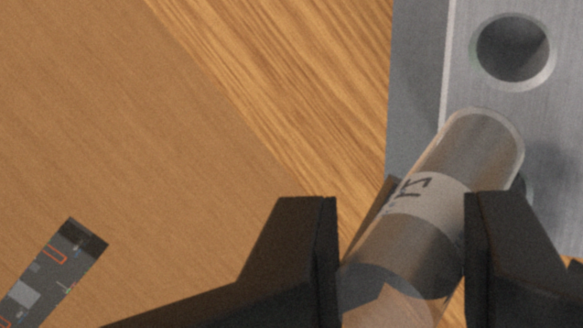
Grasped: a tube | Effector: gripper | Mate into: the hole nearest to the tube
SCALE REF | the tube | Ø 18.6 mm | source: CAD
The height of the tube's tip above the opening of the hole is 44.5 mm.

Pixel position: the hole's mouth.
(512, 53)
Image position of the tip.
(484, 141)
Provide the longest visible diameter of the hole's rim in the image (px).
74
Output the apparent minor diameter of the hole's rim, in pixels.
66
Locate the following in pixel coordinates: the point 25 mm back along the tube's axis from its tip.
(443, 207)
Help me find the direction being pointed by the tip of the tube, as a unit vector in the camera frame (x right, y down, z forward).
[0.40, -0.44, 0.81]
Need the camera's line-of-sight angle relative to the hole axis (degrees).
26
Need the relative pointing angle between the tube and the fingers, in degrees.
27
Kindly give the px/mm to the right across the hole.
3.8
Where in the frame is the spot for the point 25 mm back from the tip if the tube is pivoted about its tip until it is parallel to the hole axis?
(473, 212)
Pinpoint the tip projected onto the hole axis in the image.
(501, 142)
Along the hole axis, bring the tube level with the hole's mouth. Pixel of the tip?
(498, 53)
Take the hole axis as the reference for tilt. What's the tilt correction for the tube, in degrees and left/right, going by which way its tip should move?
13° left
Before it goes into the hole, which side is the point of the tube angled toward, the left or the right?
It's angled toward the right.
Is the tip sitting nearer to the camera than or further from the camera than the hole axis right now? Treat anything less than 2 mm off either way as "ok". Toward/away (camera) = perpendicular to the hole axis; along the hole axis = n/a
ok
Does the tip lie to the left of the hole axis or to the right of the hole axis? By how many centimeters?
0.36 cm left
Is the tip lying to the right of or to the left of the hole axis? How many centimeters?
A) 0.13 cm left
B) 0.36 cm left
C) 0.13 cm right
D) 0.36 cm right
B
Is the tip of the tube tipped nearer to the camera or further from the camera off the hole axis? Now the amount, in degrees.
1 degree nearer
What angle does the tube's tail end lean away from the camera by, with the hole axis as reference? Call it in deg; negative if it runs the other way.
1
